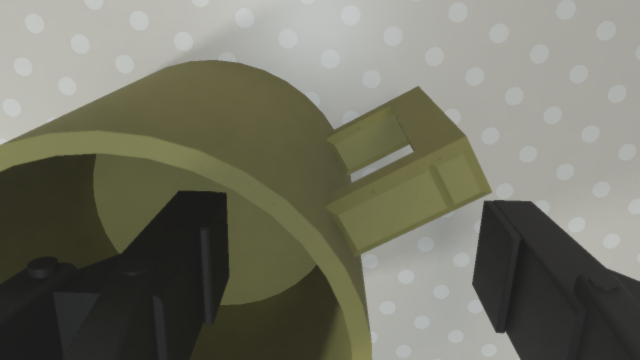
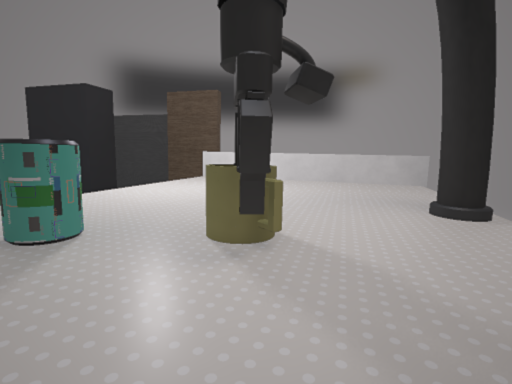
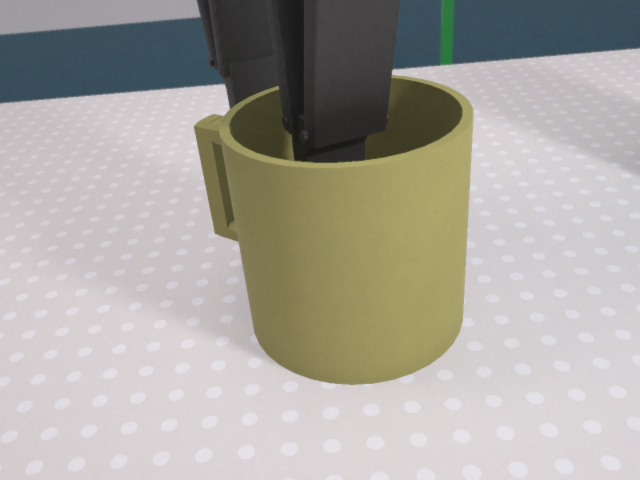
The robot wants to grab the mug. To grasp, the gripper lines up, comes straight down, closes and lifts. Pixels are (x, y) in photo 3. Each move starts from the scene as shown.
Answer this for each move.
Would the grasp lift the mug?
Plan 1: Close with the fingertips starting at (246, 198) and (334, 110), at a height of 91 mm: No
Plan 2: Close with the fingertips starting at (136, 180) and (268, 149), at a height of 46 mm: No
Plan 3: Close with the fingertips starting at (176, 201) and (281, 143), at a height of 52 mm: Yes
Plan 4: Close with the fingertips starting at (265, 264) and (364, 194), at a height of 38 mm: No
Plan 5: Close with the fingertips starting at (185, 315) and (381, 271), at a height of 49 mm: No
